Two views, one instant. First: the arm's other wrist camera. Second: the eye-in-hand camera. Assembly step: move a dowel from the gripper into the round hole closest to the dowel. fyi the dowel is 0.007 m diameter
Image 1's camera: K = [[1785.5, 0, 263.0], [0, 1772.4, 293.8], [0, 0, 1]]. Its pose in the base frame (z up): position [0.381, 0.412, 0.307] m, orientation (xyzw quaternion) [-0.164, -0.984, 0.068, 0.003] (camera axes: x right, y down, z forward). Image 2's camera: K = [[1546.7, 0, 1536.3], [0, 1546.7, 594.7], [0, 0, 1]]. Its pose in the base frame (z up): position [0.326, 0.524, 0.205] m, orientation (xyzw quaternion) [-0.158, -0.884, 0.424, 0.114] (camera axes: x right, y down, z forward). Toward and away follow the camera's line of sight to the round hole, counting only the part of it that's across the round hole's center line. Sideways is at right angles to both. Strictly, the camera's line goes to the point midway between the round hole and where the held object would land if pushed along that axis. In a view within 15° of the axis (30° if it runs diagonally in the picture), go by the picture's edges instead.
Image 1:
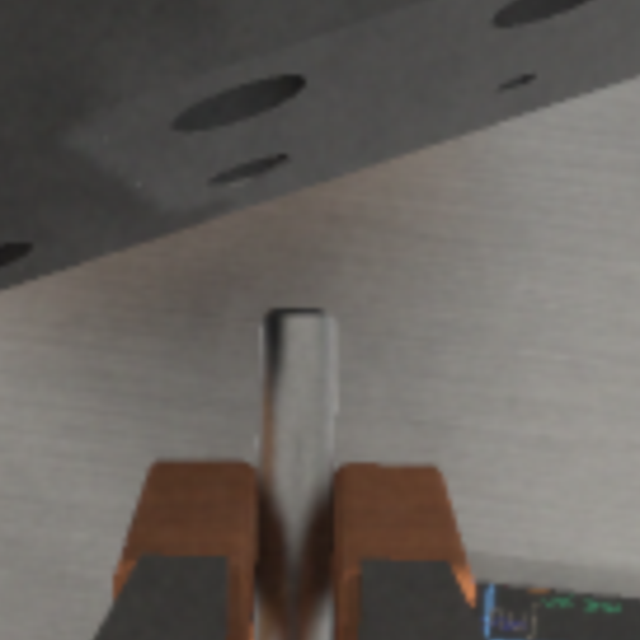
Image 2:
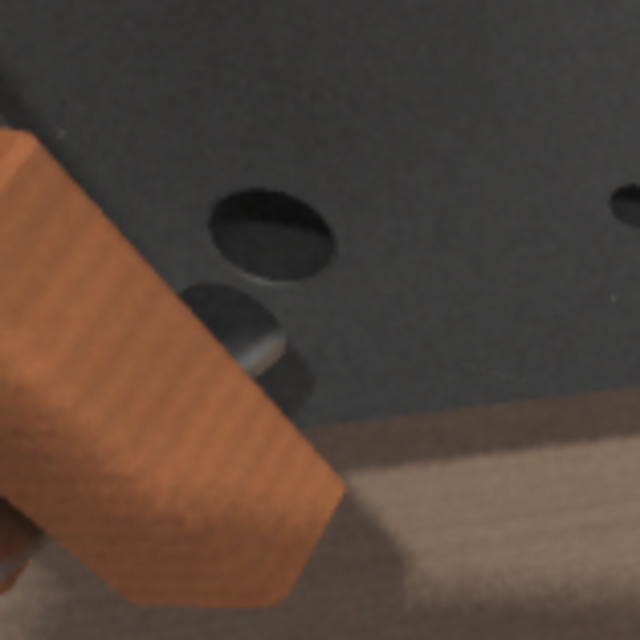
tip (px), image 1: [298, 311]
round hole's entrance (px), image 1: [247, 172]
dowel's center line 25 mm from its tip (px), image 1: [293, 585]
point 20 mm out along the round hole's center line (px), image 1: [318, 374]
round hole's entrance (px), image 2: [271, 238]
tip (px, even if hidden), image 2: [238, 320]
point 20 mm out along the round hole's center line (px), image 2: [213, 356]
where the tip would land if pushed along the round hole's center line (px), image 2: [276, 242]
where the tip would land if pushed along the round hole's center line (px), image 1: [249, 172]
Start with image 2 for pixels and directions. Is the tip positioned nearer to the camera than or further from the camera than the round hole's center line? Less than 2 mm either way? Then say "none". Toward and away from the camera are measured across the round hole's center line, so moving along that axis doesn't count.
none
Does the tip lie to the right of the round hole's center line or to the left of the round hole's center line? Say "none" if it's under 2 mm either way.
none
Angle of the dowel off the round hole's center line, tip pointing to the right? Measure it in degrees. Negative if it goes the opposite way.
+16.1
